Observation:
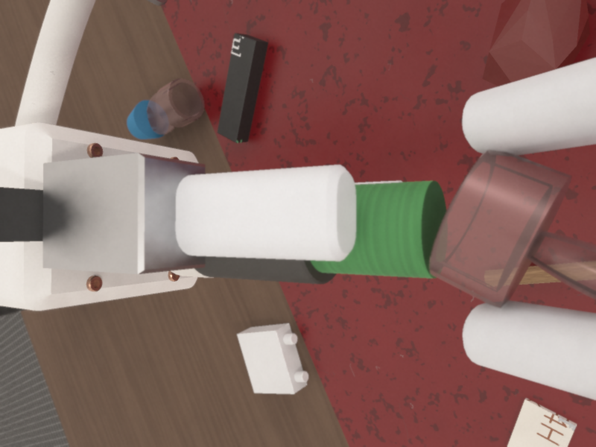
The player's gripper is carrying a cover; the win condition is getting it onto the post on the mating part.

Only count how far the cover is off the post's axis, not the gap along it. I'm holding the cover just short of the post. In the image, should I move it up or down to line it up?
down

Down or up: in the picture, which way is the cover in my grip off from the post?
up

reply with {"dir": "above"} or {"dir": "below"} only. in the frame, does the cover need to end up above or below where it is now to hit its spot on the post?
{"dir": "below"}

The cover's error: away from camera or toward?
Toward the camera.

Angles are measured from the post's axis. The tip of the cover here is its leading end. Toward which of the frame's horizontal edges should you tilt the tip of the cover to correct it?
Toward the bottom edge
